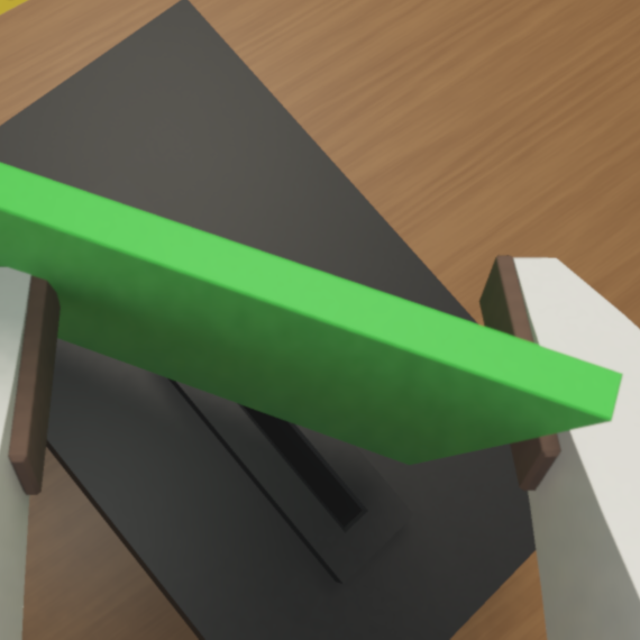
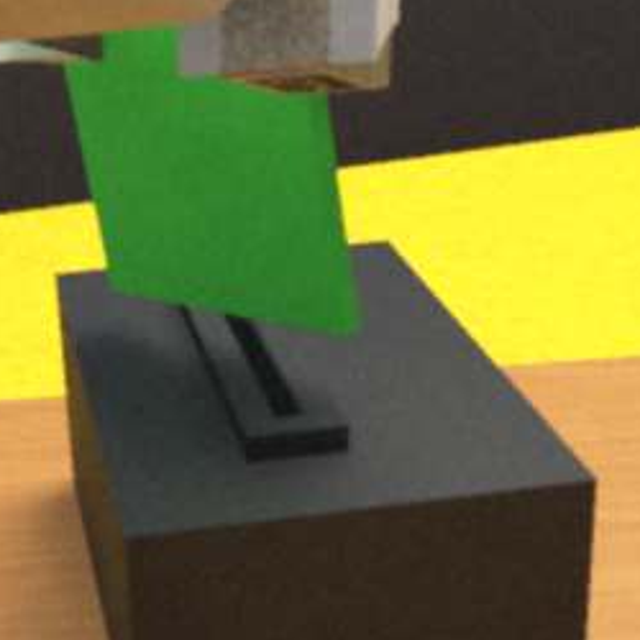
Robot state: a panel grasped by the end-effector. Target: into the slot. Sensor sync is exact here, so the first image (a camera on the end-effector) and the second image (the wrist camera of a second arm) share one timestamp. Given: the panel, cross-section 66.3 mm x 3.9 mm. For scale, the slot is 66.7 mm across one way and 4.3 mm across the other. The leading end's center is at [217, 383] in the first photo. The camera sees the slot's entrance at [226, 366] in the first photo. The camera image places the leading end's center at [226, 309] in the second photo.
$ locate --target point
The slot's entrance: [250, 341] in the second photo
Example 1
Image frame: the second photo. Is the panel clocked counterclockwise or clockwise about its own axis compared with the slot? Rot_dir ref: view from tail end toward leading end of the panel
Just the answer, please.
counterclockwise
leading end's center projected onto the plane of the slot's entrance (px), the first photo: [211, 389]
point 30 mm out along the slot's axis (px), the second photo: [245, 182]
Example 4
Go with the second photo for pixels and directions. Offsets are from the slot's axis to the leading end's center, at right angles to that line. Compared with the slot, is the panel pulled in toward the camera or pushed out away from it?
Pulled in
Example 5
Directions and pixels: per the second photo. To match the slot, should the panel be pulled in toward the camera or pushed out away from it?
Pushed out
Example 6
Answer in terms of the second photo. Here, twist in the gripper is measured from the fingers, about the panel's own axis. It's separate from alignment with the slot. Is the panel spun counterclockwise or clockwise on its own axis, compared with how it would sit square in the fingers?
clockwise
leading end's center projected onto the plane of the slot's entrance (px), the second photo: [227, 346]
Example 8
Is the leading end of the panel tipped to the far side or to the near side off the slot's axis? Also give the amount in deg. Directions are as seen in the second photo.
near side, 4°
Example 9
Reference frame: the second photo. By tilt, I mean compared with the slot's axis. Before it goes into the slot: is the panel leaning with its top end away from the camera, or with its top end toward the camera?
away
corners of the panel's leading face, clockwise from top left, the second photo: [111, 291], [127, 285], [361, 329], [344, 337]
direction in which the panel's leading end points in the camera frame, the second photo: [0.18, 0.92, 0.36]
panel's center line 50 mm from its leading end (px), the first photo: [215, 329]
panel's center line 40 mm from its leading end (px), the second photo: [186, 88]
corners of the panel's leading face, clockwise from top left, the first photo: [37, 306], [415, 441], [408, 465], [28, 327]
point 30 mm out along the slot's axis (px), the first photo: [258, 335]
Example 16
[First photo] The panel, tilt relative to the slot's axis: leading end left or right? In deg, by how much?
right, 8°
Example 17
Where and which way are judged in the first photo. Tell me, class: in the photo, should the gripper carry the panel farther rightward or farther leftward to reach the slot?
It should carry it farther rightward.
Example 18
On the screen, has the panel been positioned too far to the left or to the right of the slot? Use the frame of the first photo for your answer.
It has been positioned too far to the left.
